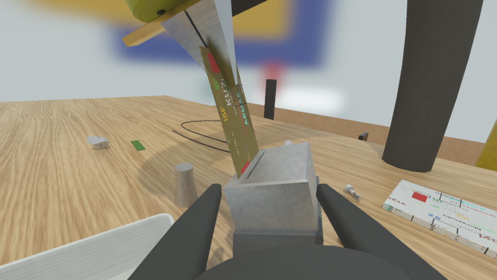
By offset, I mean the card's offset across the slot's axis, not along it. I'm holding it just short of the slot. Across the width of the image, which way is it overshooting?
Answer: To the left.

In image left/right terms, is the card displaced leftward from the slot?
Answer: Yes

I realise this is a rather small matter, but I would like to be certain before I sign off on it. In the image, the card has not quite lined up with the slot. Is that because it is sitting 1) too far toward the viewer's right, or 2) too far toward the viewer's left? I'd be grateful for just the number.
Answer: 2
